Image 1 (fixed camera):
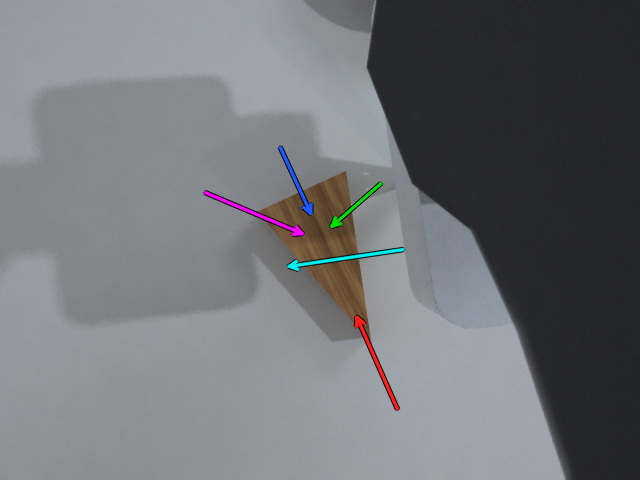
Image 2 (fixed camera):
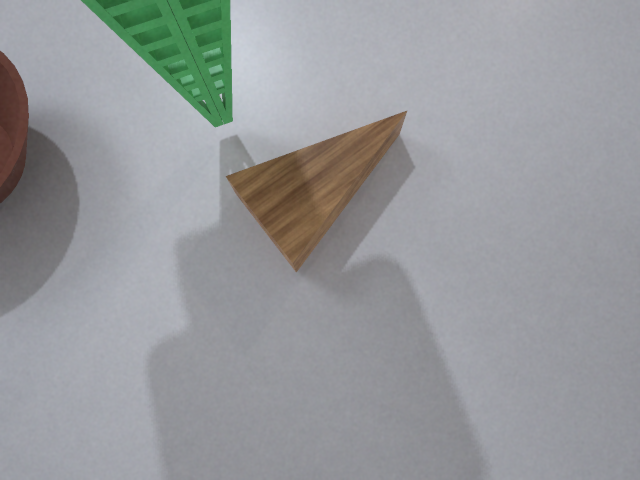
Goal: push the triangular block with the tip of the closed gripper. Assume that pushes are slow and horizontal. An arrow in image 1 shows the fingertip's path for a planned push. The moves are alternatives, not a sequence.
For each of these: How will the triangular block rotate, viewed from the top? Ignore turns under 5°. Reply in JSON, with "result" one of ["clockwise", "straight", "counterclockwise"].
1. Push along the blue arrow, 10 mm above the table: {"result": "straight"}
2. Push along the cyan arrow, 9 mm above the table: {"result": "clockwise"}
